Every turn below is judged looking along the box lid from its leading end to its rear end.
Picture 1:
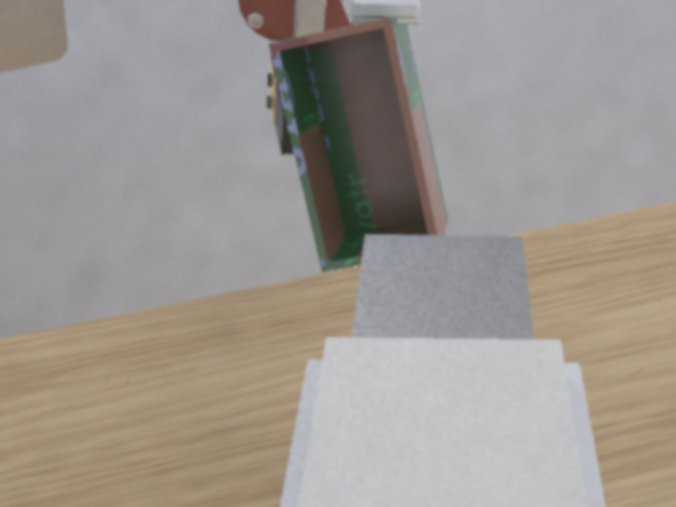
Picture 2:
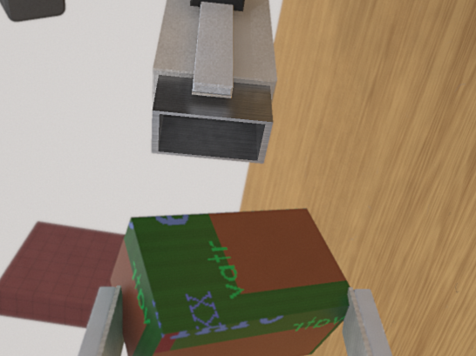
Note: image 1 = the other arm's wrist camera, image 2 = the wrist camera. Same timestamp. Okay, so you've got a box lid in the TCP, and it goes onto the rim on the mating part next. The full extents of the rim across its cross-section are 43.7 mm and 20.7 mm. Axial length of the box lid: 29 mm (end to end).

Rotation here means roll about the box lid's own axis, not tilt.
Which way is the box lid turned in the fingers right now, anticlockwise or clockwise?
Anticlockwise

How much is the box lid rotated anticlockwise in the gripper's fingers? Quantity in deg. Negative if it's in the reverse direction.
+21
